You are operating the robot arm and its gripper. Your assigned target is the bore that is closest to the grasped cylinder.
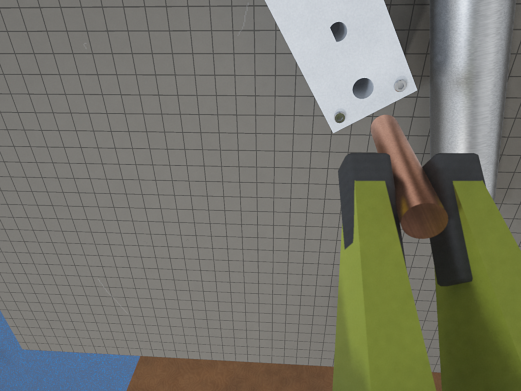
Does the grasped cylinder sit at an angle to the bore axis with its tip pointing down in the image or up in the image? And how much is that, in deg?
up, 1°
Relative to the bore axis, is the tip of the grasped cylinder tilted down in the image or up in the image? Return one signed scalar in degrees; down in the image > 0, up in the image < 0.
-1
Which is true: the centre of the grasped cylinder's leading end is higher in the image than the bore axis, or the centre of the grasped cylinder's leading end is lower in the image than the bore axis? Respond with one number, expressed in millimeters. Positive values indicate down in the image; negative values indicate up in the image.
2
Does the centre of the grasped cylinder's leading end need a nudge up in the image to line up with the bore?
yes
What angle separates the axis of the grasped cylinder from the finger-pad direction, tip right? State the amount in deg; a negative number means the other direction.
9
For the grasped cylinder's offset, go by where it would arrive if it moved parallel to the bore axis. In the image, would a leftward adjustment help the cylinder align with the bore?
No
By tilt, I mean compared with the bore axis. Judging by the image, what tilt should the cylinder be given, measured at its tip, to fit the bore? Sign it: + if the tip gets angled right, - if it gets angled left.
-5°
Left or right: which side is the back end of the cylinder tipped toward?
Left
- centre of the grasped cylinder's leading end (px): [384, 127]
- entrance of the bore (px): [363, 88]
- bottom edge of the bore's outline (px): [361, 99]
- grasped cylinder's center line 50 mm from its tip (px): [421, 214]
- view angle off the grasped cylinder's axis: 22°
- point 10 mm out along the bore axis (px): [367, 94]
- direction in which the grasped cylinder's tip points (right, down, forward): [0.15, -0.51, 0.84]
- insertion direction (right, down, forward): [0.07, -0.51, 0.86]
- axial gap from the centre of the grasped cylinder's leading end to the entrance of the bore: 42 mm
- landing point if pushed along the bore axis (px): [360, 94]
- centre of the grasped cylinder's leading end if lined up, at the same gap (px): [387, 120]
